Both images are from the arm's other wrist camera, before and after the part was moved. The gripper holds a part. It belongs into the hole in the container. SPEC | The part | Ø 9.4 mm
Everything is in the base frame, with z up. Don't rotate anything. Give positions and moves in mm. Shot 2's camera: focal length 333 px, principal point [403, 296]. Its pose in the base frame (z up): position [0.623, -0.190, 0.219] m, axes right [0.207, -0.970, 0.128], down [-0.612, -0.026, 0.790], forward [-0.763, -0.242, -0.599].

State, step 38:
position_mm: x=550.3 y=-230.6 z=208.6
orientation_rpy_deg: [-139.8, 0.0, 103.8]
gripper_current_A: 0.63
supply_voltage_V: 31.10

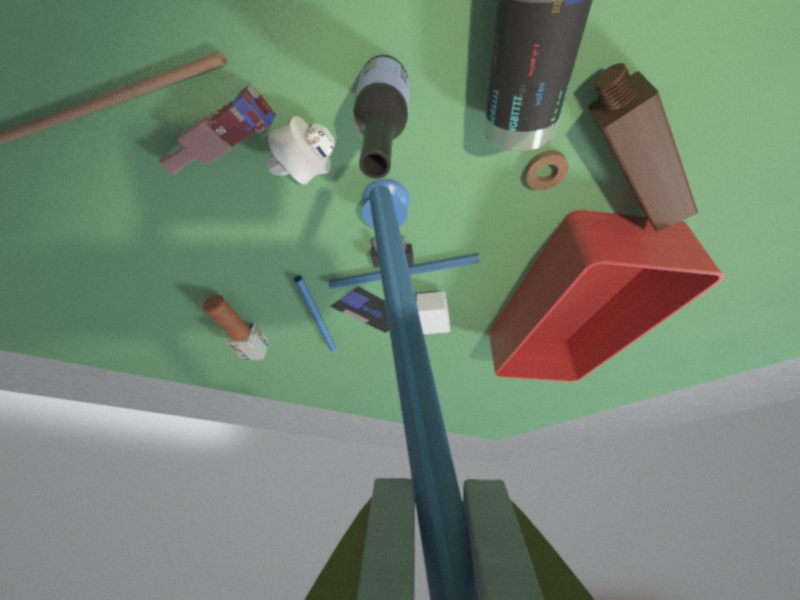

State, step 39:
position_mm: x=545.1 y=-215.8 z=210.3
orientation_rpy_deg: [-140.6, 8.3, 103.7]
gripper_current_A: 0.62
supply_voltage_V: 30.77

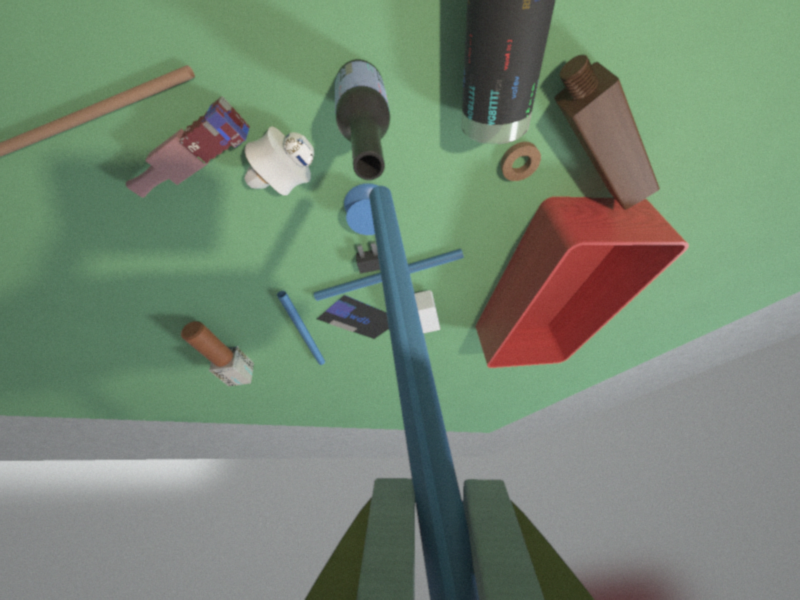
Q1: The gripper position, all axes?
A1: x=545.1 y=-215.8 z=210.3

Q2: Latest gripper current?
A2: 0.62 A

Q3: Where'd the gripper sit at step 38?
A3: x=550.3 y=-230.6 z=208.6
